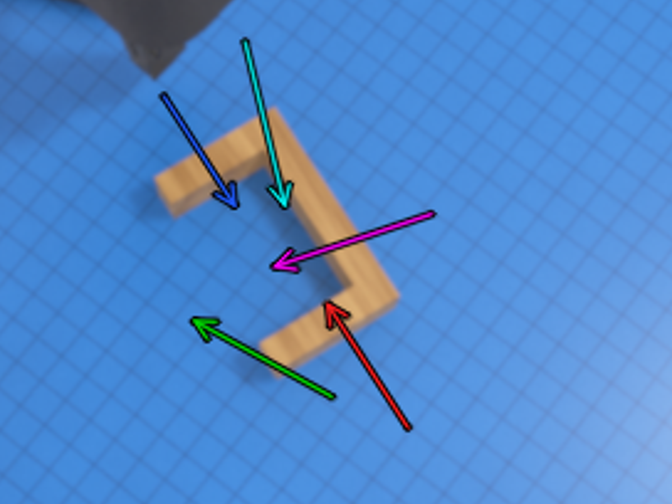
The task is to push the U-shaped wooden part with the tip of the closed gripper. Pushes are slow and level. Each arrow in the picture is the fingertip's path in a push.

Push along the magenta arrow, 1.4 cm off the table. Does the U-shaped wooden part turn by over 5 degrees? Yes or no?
Yes
